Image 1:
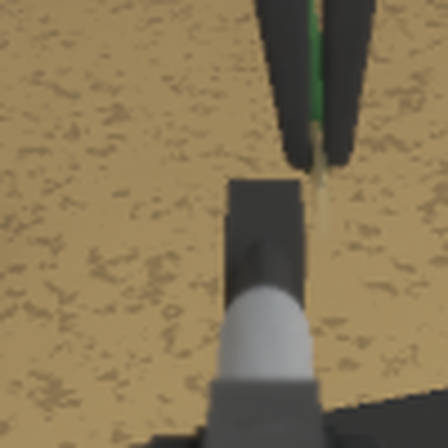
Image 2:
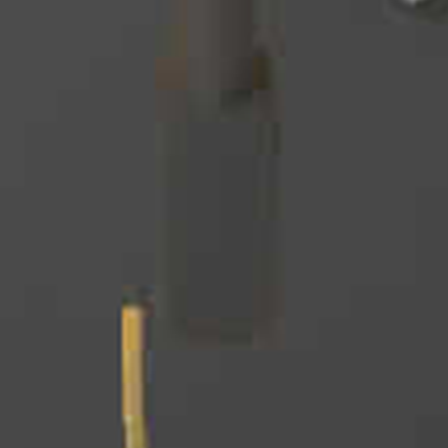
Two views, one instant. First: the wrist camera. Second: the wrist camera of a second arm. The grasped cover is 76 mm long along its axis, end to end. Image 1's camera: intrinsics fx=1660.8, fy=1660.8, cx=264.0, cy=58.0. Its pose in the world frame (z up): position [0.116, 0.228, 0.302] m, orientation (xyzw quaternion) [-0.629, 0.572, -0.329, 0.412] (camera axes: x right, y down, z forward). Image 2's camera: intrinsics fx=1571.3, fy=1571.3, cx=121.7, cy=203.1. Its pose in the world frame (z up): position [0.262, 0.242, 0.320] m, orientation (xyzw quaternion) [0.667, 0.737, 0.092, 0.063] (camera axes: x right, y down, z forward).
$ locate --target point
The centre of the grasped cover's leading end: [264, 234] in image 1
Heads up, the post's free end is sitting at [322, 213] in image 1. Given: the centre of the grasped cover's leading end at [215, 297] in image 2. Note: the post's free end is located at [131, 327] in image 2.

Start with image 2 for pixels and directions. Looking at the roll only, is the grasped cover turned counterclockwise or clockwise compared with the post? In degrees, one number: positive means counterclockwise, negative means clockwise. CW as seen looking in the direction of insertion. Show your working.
Across its leading end, its midline runs from [161, 298] to [270, 296]
Matched to the post, that would run from [161, 299] to [270, 295]
So it's rolled about 2° clockwise
Final answer: -2

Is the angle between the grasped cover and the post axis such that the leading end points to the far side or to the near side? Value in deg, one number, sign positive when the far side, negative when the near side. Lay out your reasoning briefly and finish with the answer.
Leading end at [215, 297]
20 mm back along its center line: [214, 89]
If it were straight, that would be at [213, 87]
The difference has a component of 1.8 px to the near side
At about 4.15 px/mm, that's 1.8 / 4.15 = 0.4 mm
Its back end leans asin(0.4 / 20) = 1° that way, so its leading end points to the far side
Final answer: 1

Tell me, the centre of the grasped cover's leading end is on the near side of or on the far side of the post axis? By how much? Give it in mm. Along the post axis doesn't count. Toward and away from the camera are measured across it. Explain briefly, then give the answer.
Image 2: leading end at [215, 297], post at [131, 327]
Image 1: leading end at [264, 234], post at [322, 213]
Let g be the gap along the axis, d the offset away from image 2's camera, and s the offset to the right in image 2
s ≈ 7.6 mm
In image 2 it looks 2.4 mm out along the axis: 0.88 g + 0.48 d - 0.02 s = 2.4
In image 1 it looks 2.0 mm out along the axis: 0.34 g + 0.93 d - 0.1 s = 2.0
Solving: g = 1.6 mm, d = 2.4 mm
Final answer: Far side, 2.4 mm

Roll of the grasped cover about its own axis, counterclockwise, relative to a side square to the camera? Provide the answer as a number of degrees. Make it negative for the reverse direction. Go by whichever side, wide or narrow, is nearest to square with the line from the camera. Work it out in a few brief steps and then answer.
Across its leading end, its midline runs from [161, 298] to [270, 296]
Square to the camera, that would run from [161, 297] to [270, 297]
So it's rolled about 2° counterclockwise
Final answer: 2
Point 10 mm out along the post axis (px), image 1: [325, 240]
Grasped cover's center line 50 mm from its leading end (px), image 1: [264, 398]
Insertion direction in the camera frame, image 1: [0.00, -0.25, 0.97]
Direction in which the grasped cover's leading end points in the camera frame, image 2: [0.03, 0.90, 0.43]
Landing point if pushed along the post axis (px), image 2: [216, 313]
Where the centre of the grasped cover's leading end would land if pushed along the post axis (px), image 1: [264, 229]

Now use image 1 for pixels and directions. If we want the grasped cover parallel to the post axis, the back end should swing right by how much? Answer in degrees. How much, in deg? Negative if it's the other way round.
0

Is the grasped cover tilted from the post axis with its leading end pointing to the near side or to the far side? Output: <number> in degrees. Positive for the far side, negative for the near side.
1

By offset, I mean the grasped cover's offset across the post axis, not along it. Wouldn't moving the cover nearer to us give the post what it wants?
Yes
